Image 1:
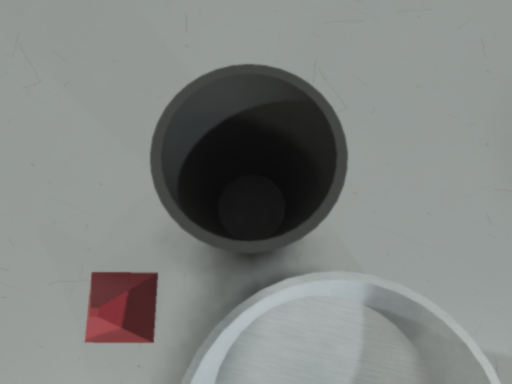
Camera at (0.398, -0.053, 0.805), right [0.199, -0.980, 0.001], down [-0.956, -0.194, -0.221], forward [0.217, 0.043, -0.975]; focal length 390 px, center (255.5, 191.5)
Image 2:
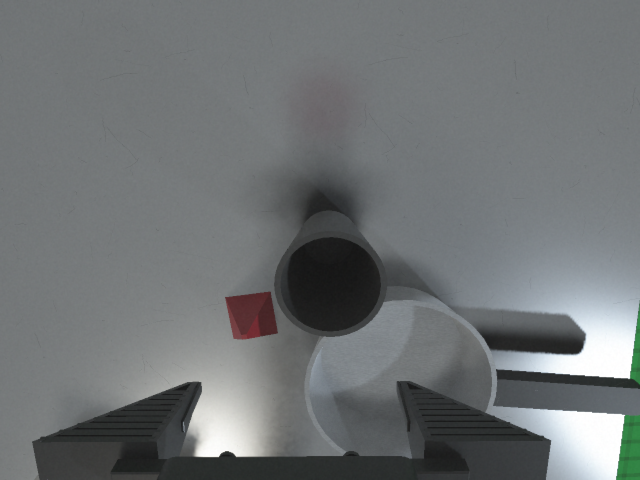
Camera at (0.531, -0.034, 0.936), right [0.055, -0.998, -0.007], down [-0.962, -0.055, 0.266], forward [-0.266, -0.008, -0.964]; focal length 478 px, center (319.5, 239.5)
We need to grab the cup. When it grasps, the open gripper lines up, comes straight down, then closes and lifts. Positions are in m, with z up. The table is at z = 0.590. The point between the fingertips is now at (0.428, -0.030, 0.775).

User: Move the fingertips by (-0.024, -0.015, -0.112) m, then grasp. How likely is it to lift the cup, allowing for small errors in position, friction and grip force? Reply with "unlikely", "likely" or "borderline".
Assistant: unlikely

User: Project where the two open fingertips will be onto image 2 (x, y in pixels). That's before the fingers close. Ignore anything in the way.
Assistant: (271, 320) and (390, 319)

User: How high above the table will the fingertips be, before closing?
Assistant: 0.073 m

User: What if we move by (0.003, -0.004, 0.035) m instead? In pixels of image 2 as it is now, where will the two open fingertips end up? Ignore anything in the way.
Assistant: (185, 442) and (426, 441)

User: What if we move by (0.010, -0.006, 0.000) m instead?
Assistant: (218, 363) and (415, 362)

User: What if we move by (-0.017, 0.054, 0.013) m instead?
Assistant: (44, 440) and (248, 439)

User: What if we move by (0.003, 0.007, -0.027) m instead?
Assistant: (200, 343) and (370, 342)
